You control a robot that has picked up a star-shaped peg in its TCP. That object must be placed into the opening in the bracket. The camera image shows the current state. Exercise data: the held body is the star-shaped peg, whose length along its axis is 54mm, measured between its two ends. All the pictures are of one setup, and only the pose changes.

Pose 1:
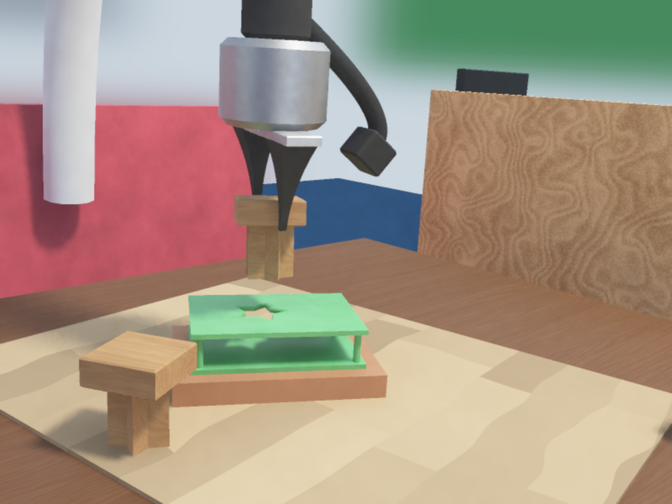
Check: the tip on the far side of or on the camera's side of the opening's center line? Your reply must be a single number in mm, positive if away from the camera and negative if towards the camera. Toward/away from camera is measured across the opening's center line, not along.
4.0

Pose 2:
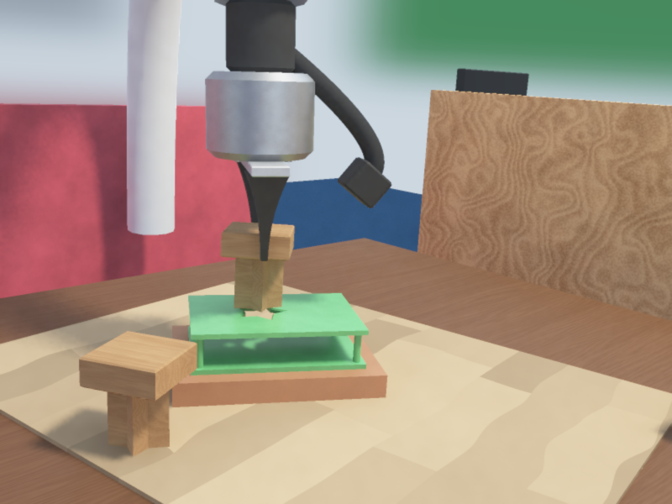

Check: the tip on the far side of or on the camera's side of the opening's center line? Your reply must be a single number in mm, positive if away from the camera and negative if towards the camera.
3.8

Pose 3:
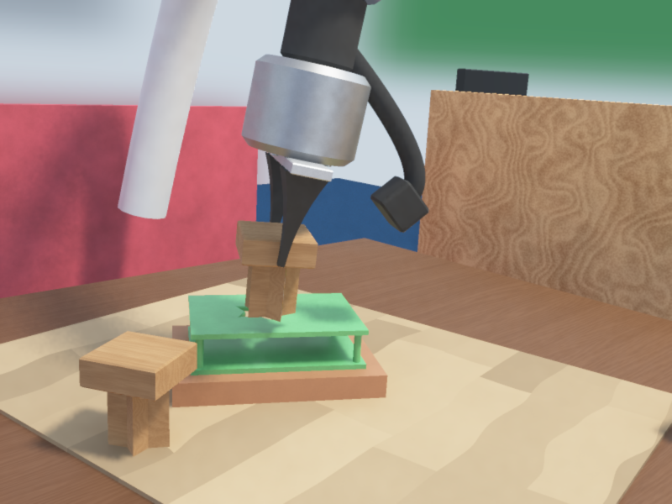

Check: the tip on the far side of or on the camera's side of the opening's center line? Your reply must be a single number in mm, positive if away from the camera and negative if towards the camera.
-32.3

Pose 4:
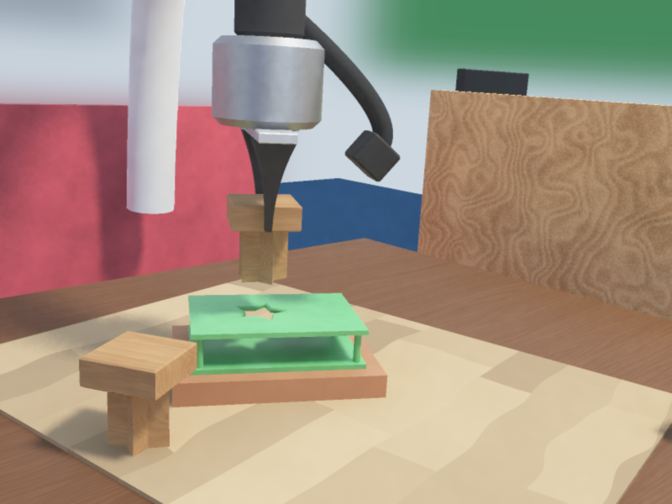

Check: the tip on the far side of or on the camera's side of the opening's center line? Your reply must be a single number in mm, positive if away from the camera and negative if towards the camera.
0.0

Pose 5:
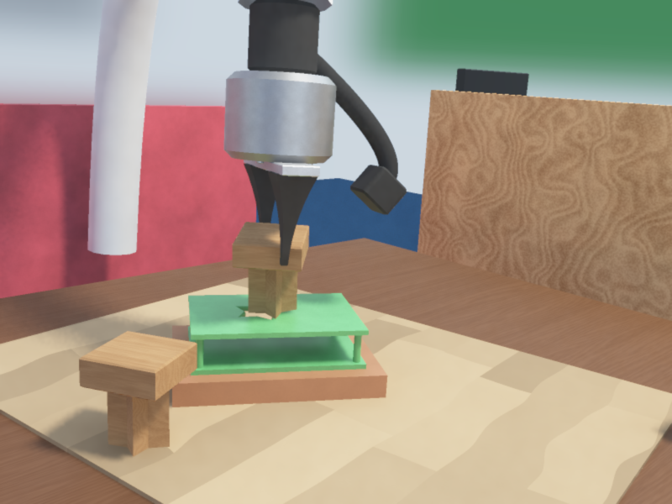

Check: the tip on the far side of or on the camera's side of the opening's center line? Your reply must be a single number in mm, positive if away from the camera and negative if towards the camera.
0.8
